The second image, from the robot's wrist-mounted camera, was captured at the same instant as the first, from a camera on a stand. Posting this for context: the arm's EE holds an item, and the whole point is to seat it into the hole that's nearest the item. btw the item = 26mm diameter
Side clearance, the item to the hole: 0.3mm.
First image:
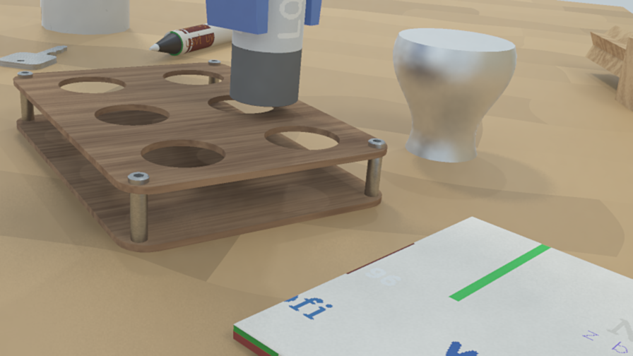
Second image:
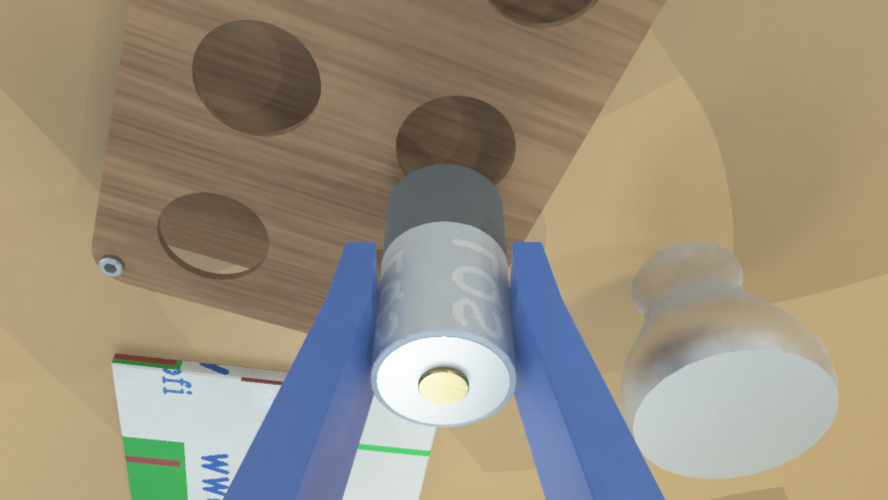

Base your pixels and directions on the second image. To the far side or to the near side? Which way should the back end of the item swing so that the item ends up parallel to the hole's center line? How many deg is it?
1° to the near side
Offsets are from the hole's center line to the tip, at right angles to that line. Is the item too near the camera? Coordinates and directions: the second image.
No
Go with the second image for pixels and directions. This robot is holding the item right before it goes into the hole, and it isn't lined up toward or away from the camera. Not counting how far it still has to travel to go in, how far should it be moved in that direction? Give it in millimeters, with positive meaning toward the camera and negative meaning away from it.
+13 mm
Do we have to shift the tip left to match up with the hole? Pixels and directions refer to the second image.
No
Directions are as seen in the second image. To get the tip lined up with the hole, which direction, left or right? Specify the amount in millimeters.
2 mm right
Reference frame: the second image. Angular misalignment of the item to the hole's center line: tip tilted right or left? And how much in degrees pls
0°
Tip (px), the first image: (263, 97)
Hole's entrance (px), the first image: (241, 103)
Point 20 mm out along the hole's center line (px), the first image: (243, 53)
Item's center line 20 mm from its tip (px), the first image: (267, 45)
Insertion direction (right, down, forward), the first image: [-0.08, 0.93, 0.36]
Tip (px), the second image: (445, 211)
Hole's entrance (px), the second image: (455, 149)
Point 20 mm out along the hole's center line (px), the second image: (456, 202)
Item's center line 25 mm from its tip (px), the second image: (444, 286)
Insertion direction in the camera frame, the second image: [0.00, -0.63, 0.78]
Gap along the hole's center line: 6 mm
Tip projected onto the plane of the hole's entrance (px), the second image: (445, 196)
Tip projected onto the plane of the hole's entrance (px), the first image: (263, 111)
